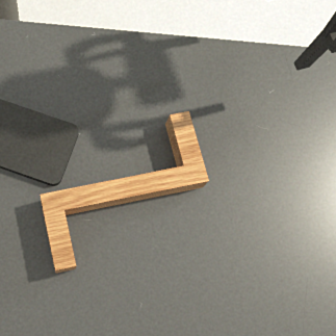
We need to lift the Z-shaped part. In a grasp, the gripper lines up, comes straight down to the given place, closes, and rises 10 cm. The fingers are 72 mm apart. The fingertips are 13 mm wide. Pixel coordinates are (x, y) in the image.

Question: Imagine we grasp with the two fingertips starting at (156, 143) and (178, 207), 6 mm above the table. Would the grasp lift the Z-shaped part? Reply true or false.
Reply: true
